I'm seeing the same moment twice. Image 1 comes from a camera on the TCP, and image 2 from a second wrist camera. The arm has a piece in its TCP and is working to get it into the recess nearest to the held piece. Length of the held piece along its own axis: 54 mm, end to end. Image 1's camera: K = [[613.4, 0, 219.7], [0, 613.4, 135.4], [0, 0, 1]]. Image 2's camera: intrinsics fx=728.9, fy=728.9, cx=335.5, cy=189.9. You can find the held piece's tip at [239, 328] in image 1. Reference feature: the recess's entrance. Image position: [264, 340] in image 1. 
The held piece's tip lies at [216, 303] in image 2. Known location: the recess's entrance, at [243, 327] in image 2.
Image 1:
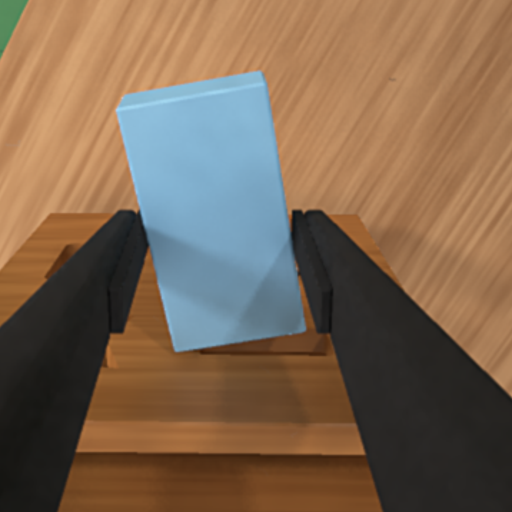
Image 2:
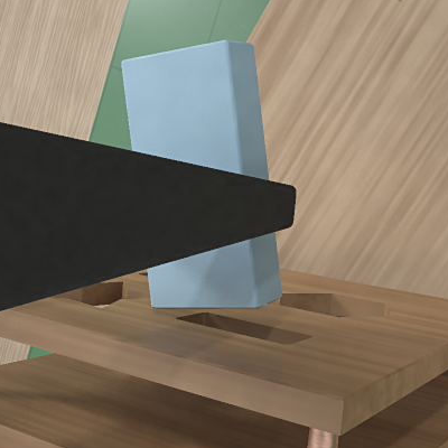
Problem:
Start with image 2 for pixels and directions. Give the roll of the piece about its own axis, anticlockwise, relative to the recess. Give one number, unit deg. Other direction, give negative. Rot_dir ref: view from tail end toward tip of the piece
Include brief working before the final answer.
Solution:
Across its tip, its midline runs from [167, 303] to [269, 303]
Matched to the recess, that would run from [168, 303] to [269, 303]
So it's rolled about 1° anticlockwise
Answer: 1

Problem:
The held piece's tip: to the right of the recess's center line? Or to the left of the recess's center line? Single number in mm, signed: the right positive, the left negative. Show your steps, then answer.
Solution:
Tip at [216, 303], recess at [243, 327]
Gap along the axis ≈ 4.5 mm
Pushed straight in, it lands at [214, 324]
Its miss has a component of 28.9 px to the left
Scale that way ≈ 4.71 px/mm
Offset = 28.9 / 4.71 = 6.1 mm
Answer: -6.1

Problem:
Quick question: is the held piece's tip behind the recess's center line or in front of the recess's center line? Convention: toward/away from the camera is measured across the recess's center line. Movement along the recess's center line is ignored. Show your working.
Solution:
Image 2: tip at [216, 303], recess at [243, 327]
Image 1: tip at [239, 328], recess at [264, 340]
Let g be the gap along the axis, d the offset away from image 2's camera, and s the offset to the right in image 2
s ≈ -6.1 mm
In image 2 it looks 4.5 mm out along the axis: 0.98 g + 0.22 d = 4.5
In image 1 it looks -5.3 mm across the axis (right is positive): -0.61 d + 0.79 s = -5.3
Solving: g = 4.4 mm, d = 0.8 mm
Answer: Behind

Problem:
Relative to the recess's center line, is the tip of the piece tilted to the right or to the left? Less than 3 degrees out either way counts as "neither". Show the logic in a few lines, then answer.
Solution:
Tip at [216, 303]
50 mm back along its center line: [188, 69]
If it were straight, that would be at [240, 70]
The difference has a component of 51.9 px to the left
At about 4.81 px/mm, that's 51.9 / 4.81 = 10.8 mm
Its tail end leans asin(10.8 / 50) = 12° that way, so its tip points to the right
Answer: Right

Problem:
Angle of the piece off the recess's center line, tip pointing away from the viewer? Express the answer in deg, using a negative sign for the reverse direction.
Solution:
0
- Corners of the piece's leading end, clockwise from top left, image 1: [179, 325], [298, 306], [304, 332], [177, 352]
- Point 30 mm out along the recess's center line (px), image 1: [266, 210]
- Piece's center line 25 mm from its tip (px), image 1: [218, 225]
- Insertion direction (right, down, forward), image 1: [0.00, 0.98, 0.20]
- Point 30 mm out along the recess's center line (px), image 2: [257, 188]
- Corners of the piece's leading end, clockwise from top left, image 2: [153, 308], [180, 298], [280, 298], [257, 309]
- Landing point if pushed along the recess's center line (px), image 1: [239, 347]

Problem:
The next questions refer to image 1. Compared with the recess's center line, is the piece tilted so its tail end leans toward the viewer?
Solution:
Yes

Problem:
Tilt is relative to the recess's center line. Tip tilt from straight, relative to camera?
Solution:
8° away from the camera.
